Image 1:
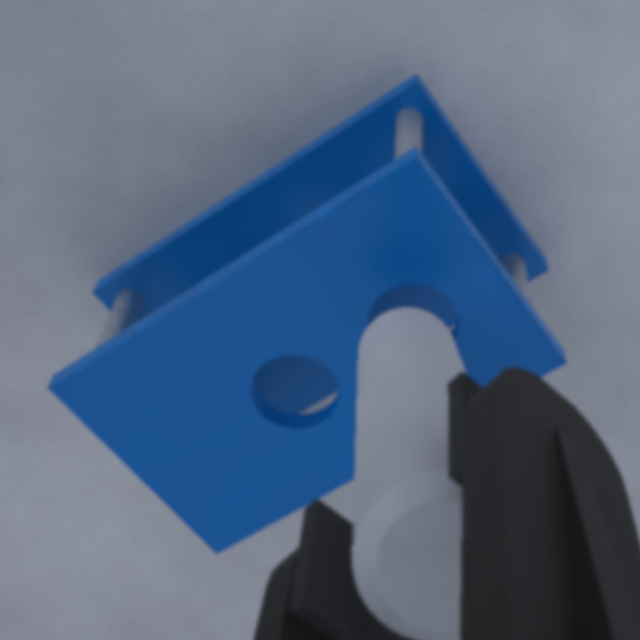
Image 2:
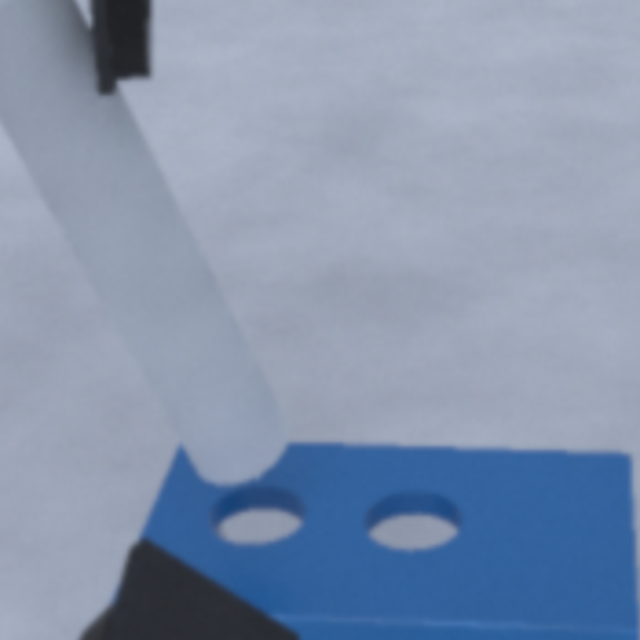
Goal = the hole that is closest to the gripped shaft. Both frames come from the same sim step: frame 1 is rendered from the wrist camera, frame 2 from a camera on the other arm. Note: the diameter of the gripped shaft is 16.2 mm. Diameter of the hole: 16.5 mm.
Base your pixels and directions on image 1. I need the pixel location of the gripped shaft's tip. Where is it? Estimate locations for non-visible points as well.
(406, 353)
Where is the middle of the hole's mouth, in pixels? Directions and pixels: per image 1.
(413, 324)
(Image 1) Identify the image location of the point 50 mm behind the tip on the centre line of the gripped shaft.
(420, 430)
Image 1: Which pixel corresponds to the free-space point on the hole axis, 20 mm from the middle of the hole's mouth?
(412, 387)
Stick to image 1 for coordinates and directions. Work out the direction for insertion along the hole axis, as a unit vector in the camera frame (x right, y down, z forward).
[-0.01, -0.52, 0.85]
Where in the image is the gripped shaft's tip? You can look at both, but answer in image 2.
(245, 453)
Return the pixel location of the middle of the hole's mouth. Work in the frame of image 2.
(257, 514)
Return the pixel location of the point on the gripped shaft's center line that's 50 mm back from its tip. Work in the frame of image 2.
(126, 229)
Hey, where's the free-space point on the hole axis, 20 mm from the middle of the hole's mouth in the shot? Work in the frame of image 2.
(251, 411)
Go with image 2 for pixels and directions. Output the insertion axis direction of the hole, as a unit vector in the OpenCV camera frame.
[-0.01, 0.93, 0.37]
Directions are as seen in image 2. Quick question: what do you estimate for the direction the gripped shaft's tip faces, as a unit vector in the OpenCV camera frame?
[0.25, 0.77, 0.59]
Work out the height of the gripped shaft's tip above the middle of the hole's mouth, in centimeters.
1.4 cm
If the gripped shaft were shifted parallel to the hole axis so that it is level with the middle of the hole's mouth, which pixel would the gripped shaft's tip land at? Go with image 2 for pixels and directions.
(250, 523)
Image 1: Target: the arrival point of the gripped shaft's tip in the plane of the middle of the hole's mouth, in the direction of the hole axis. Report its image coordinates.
(407, 311)
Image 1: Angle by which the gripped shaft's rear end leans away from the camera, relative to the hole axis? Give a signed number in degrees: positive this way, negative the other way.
-22
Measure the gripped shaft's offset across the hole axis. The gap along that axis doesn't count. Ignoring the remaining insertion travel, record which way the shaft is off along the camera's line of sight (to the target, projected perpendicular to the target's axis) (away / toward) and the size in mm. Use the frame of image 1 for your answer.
Toward, 3 mm
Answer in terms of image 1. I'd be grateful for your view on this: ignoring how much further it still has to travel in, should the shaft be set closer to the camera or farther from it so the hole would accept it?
farther
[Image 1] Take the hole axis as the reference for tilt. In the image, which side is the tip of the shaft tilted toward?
Left
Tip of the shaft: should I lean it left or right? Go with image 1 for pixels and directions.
Right.
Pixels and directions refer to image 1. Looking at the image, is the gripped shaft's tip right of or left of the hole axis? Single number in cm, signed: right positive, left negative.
-0.1
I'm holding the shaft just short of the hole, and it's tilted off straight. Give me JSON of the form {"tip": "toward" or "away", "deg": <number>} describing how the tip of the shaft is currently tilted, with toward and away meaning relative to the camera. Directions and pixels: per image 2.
{"tip": "away", "deg": 13}
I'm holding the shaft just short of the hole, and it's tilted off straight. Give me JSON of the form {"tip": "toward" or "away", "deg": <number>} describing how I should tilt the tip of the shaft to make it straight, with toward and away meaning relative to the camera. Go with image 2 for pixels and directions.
{"tip": "toward", "deg": 13}
